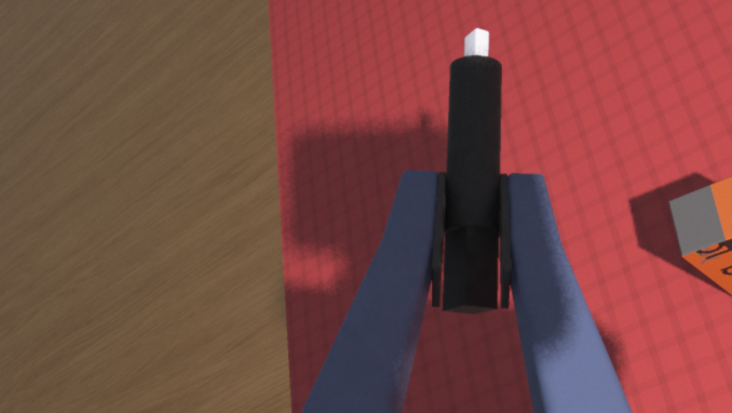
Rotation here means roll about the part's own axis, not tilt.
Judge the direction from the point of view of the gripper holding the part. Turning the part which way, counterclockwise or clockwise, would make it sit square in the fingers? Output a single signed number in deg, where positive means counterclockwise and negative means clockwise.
29.0
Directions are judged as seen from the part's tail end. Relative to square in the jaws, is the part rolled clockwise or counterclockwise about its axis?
Clockwise
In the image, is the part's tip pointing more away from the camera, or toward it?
Away
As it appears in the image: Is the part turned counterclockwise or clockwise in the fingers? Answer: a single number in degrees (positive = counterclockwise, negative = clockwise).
-29.0
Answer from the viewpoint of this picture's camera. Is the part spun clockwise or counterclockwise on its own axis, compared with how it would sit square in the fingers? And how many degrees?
29.0° clockwise
